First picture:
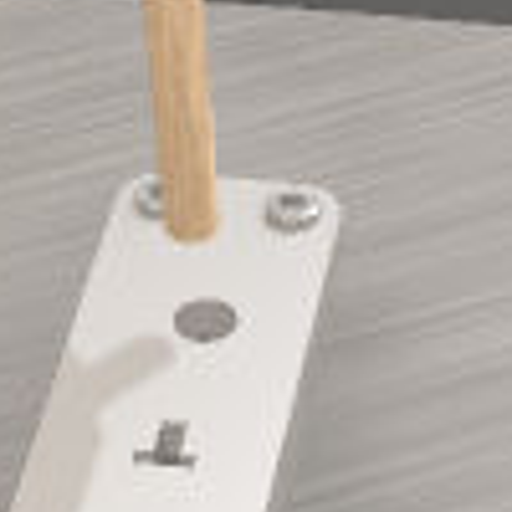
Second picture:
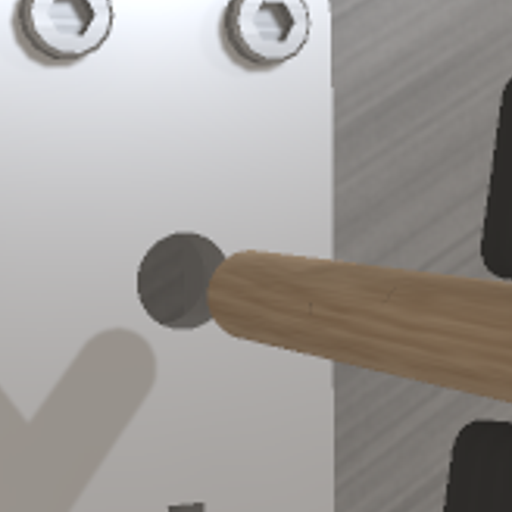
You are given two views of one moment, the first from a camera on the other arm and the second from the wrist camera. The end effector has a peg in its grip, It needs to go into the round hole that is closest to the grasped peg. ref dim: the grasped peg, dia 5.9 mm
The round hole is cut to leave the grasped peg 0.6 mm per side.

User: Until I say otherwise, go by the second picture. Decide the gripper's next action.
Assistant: It's lined up and straight, so slide it straight in.
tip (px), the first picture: (192, 225)
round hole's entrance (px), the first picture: (205, 320)
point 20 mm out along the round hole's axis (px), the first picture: (192, 176)
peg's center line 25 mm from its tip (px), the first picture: (175, 32)
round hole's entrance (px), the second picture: (184, 281)
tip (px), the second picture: (249, 294)
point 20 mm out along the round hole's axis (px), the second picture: (297, 300)
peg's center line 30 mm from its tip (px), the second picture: (477, 336)
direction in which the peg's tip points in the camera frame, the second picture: [-0.53, -0.02, 0.85]
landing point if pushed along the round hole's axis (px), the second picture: (177, 281)
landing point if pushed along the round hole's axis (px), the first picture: (200, 320)

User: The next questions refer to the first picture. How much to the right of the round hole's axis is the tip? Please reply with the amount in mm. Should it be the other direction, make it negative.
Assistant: -0.5
